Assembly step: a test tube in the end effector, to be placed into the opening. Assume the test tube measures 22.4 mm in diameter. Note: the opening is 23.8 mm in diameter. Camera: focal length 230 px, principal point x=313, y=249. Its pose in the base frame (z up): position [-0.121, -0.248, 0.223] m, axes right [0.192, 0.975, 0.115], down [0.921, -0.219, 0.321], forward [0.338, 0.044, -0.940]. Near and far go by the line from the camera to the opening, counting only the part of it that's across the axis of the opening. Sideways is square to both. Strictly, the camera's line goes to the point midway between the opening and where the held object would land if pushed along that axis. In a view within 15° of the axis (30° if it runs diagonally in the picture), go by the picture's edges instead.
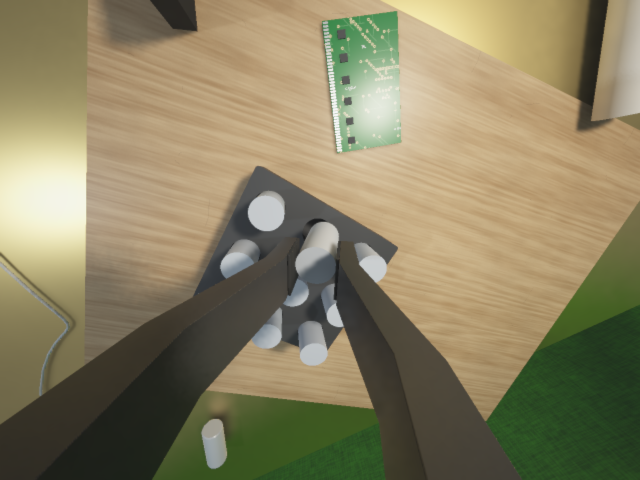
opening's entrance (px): x=317, y=233
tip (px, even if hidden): x=323, y=236
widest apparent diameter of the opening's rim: 30 px
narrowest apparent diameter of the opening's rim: 29 px
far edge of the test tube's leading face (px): x=329, y=247
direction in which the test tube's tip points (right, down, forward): [0.13, -0.37, 0.92]
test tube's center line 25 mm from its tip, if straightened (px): x=329, y=246
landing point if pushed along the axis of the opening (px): x=321, y=232

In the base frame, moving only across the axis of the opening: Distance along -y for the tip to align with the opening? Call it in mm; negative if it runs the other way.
+4

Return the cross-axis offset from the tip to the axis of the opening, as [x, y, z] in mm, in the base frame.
[-0.3, -3.5, 0.0]

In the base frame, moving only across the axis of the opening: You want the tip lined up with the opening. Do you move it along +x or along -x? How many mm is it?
0 mm

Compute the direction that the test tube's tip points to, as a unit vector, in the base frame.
[-0.01, 0.25, -0.97]
